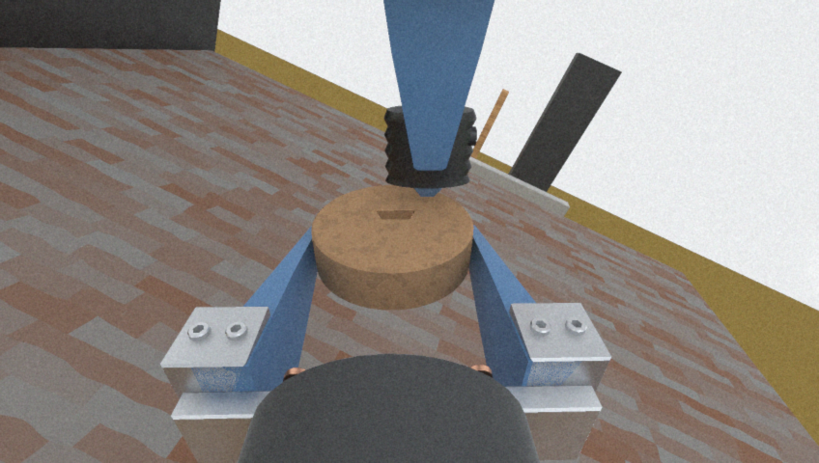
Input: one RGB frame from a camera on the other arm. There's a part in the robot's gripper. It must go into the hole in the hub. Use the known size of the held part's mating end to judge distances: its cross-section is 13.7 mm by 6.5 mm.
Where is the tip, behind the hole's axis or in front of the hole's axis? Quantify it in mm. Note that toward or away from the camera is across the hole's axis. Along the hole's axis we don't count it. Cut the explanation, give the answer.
behind, 10 mm

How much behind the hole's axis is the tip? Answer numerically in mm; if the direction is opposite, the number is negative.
10
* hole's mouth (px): (395, 214)
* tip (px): (427, 194)
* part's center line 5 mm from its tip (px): (427, 182)
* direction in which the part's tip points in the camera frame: [-0.01, 0.83, 0.55]
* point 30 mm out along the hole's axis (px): (394, 134)
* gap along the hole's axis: 3 mm
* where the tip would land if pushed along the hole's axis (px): (426, 201)
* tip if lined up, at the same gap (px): (395, 206)
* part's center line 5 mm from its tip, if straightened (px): (427, 182)
